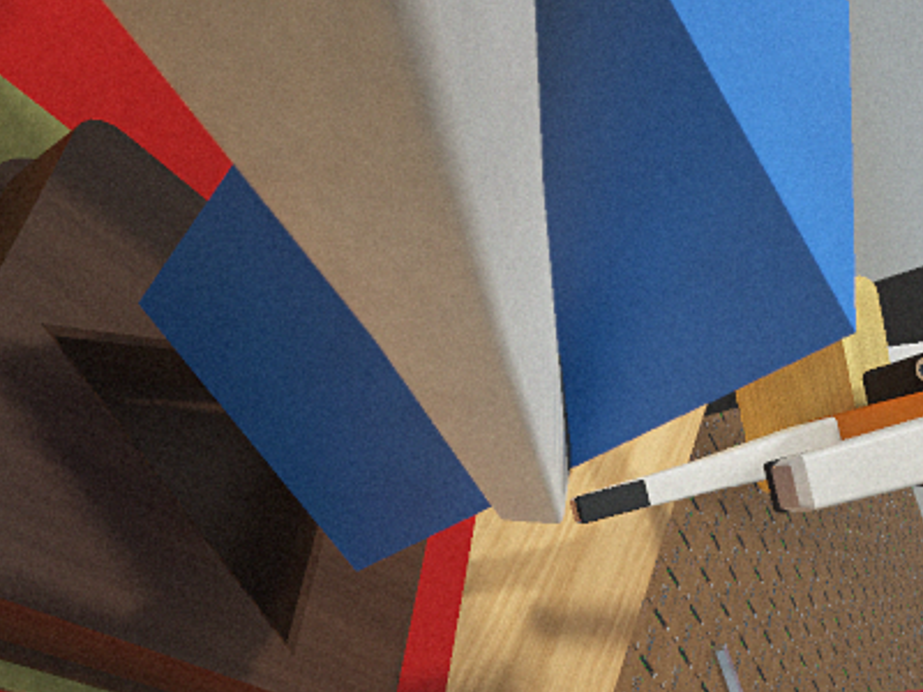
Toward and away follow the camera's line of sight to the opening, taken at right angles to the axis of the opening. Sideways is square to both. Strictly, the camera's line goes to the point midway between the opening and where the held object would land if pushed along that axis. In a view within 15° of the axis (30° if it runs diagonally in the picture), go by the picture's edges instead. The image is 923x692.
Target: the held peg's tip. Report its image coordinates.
[318, 402]
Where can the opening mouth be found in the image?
[254, 450]
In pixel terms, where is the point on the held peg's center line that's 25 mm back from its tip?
[414, 324]
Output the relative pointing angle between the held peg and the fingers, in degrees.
46
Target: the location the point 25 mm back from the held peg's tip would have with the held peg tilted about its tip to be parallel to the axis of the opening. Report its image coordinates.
[453, 351]
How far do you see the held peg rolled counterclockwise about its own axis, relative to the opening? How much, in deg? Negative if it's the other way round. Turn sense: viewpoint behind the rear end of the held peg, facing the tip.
-3
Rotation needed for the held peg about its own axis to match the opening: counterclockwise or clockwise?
counterclockwise
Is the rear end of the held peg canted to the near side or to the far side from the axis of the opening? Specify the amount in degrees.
10° to the near side
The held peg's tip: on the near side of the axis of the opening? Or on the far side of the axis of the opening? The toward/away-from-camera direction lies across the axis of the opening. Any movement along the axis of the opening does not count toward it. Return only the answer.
far side
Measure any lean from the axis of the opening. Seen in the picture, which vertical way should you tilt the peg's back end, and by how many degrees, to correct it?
Down, 10°
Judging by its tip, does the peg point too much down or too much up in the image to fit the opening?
down
